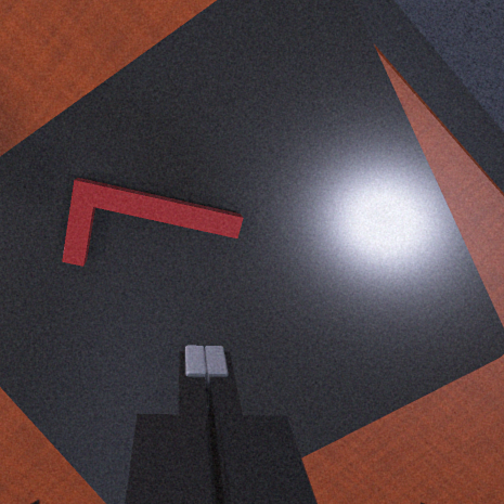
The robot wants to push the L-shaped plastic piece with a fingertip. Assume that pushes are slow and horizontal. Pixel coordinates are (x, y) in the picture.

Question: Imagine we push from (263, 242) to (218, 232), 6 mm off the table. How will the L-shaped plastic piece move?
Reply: It slides along with almost no turn.
